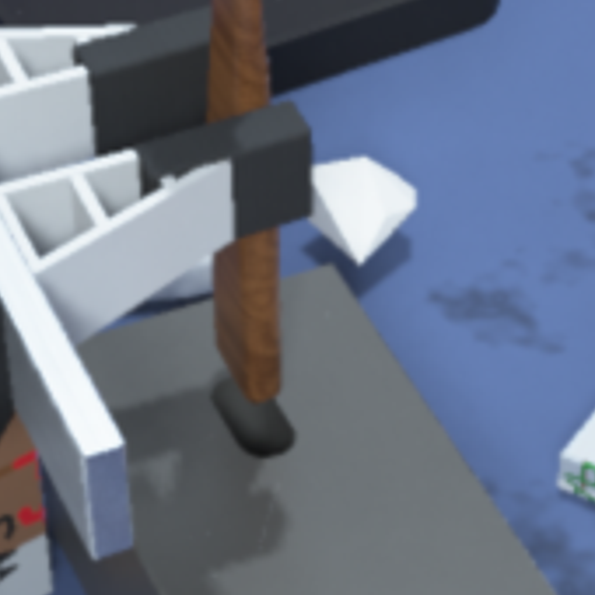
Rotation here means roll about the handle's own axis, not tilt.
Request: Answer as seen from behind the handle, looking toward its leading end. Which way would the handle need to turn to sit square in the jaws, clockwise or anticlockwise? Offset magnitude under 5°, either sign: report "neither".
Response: neither
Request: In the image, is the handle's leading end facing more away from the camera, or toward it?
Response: Away
